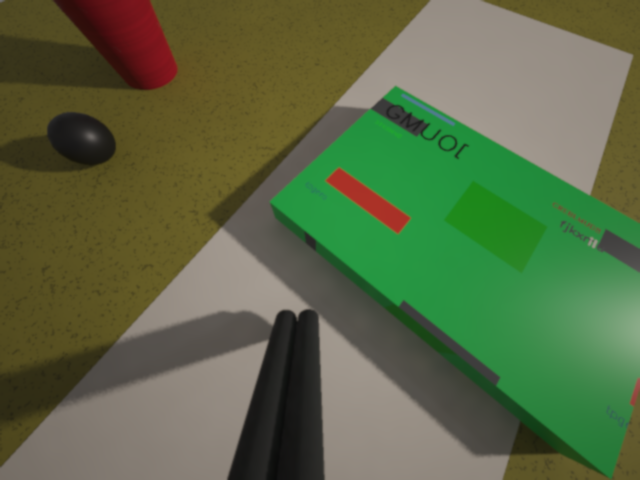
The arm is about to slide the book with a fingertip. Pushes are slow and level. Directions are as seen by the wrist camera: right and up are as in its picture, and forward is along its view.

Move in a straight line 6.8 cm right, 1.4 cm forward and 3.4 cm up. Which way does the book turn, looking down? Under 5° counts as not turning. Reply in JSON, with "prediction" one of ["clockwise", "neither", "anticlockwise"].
{"prediction": "neither"}

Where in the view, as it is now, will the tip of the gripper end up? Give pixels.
(411, 259)

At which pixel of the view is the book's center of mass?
(460, 231)

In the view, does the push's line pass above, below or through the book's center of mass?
Through it
